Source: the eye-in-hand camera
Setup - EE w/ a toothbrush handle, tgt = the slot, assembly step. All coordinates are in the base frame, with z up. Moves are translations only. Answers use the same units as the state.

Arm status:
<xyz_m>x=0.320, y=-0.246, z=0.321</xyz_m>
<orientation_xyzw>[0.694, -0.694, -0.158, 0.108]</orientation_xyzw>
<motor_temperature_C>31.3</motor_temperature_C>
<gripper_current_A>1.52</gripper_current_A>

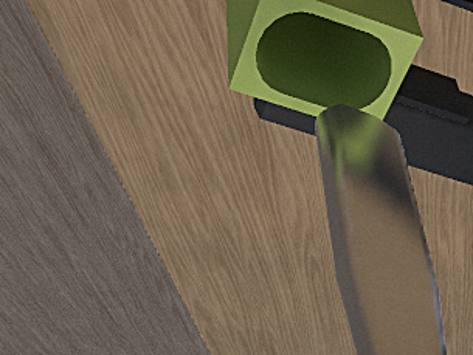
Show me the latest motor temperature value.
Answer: 31.3 C
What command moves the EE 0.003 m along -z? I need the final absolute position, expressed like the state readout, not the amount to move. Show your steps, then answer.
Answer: Now at x=0.320, y=-0.246, z=0.321
Move by x=0.000, y=0.000, z=-0.003
x: 0.320 + 0.000 = 0.320
y: -0.246 + 0.000 = -0.246
z: 0.321 - 0.003 = 0.318
Final answer: x=0.320, y=-0.246, z=0.318
